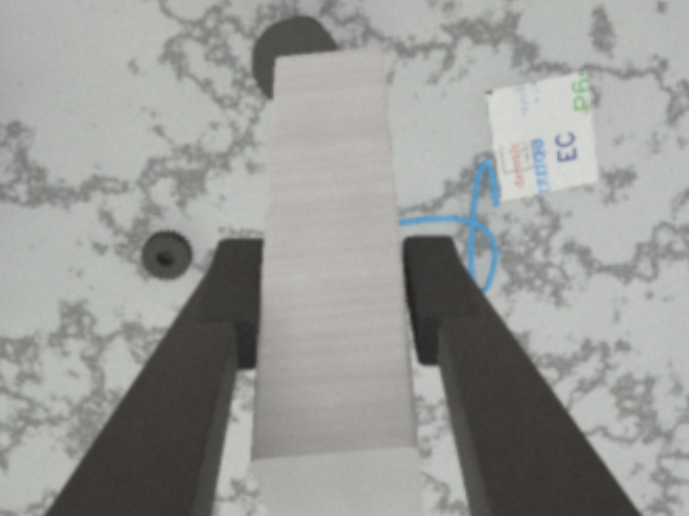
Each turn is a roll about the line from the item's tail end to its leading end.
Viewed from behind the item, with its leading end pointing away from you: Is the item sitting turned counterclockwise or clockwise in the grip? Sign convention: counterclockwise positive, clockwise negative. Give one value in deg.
6
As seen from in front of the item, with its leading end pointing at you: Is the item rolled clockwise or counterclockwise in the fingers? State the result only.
clockwise
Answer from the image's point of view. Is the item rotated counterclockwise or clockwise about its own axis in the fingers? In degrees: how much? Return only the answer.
counterclockwise, 6 degrees
